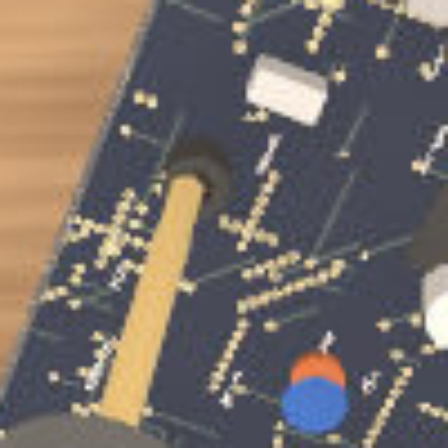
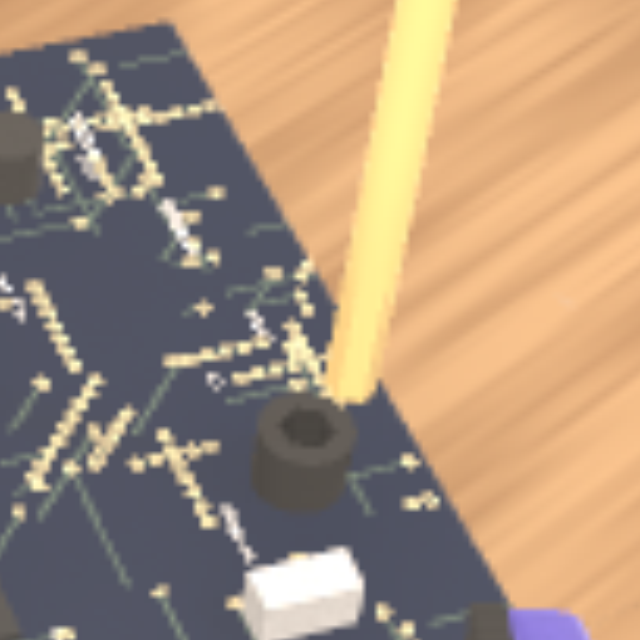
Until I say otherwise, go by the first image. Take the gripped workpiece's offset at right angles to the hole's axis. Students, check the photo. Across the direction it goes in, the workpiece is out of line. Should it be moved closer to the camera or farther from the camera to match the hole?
Farther

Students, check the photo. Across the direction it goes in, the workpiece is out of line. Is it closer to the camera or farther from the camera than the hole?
Closer

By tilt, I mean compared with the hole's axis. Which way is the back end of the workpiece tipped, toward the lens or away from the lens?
Away from the lens

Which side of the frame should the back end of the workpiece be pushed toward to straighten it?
Right

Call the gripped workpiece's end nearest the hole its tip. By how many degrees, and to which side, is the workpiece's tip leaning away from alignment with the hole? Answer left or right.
6 degrees, right

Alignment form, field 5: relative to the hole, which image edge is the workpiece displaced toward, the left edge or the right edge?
Left edge

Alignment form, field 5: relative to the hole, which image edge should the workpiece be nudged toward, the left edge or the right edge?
Right edge

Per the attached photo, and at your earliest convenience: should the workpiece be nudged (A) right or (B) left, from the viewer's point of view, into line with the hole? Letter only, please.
A
